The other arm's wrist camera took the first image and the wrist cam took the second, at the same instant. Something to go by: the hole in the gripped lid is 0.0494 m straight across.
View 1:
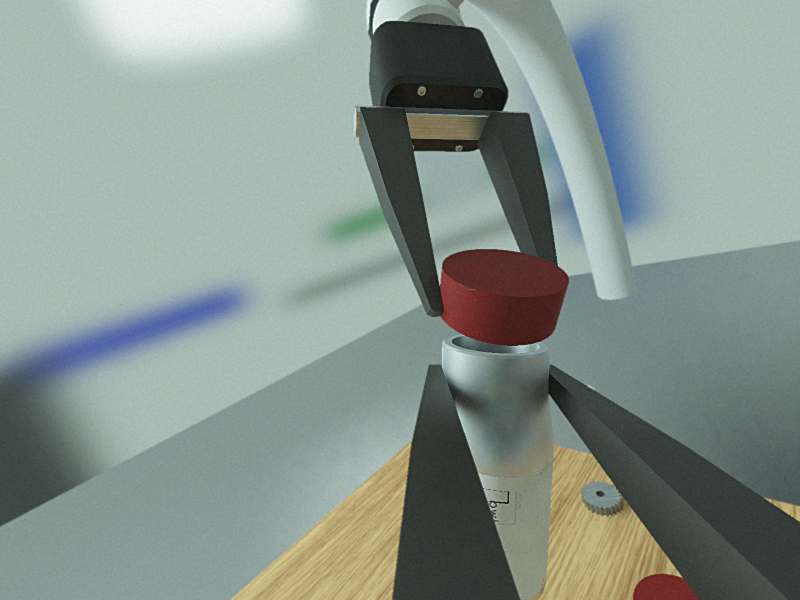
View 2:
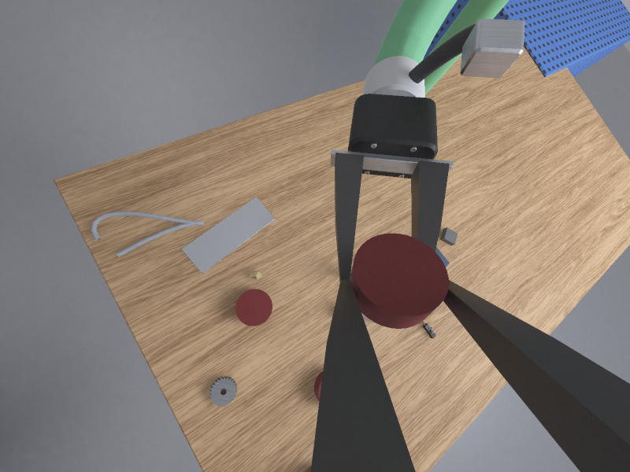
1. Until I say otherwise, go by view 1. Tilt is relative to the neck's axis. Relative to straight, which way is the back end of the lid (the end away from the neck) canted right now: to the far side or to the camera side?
Camera side
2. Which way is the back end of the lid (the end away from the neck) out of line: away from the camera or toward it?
Toward it
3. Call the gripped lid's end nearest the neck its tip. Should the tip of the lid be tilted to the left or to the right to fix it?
The tip should be tilted to the right.
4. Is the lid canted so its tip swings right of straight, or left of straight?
Left
